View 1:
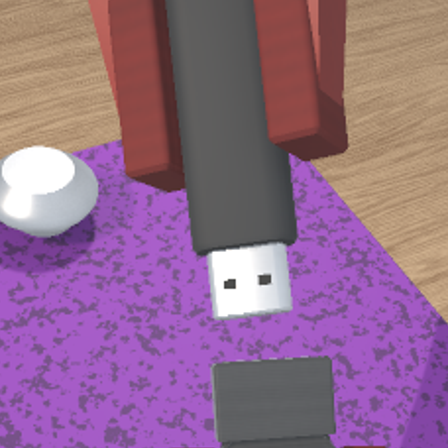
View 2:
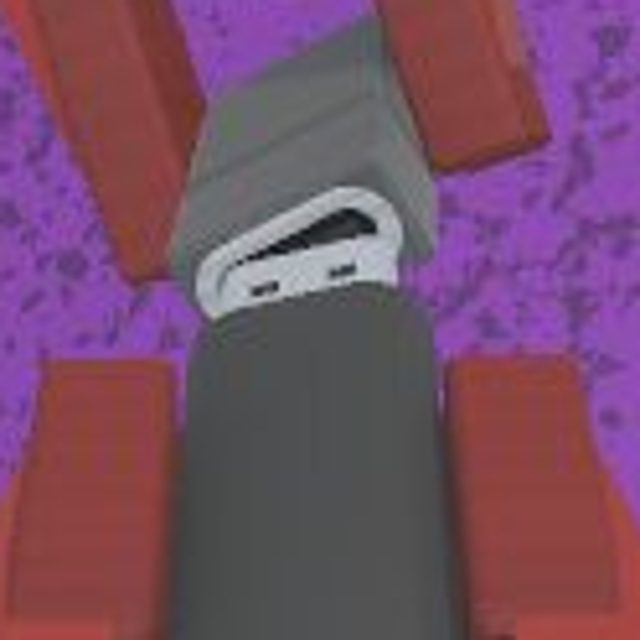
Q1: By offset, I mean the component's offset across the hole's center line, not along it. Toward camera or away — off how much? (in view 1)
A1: 1.2 mm toward the camera.
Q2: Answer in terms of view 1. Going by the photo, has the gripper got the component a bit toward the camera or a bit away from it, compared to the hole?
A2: A bit toward the camera, 1.2 mm.
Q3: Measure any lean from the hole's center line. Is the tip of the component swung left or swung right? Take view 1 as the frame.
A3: It's swung right.
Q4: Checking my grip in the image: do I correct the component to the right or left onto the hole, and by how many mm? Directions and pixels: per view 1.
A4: Right, 1.4 mm
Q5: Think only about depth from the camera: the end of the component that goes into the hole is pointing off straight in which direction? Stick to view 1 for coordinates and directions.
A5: Toward the camera
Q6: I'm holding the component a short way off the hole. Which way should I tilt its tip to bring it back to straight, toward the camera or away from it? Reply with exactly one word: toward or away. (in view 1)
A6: away
